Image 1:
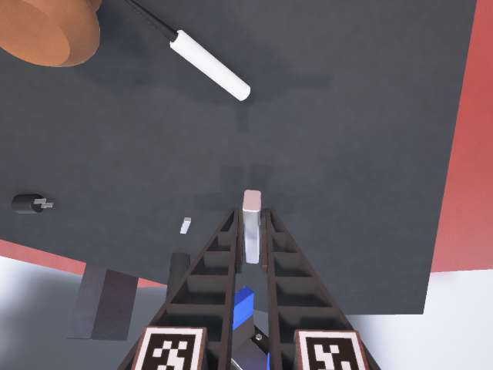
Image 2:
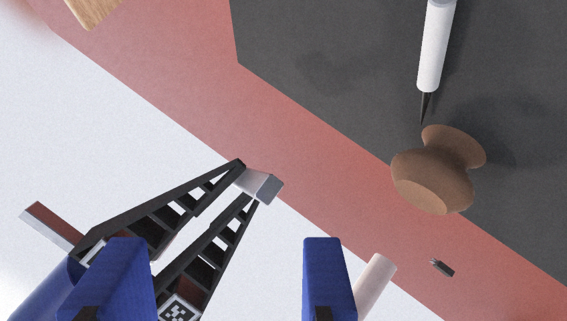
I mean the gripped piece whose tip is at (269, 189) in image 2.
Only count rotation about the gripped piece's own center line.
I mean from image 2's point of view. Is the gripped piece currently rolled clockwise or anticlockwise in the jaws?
Anticlockwise
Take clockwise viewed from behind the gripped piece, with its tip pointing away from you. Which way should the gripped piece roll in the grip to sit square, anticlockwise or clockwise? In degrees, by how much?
4.3° anticlockwise
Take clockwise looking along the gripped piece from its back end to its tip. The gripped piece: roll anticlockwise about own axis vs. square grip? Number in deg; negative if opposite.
-4.3
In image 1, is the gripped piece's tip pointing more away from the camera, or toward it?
Away
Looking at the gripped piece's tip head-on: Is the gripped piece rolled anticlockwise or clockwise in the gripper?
Anticlockwise
